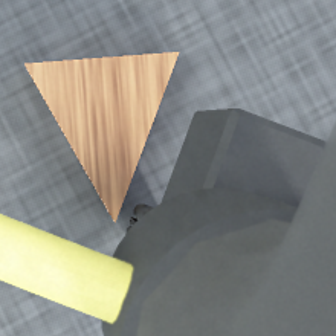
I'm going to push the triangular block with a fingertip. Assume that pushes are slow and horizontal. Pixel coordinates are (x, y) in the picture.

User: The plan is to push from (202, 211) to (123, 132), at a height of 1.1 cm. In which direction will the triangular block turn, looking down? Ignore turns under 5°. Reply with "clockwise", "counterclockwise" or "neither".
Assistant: neither
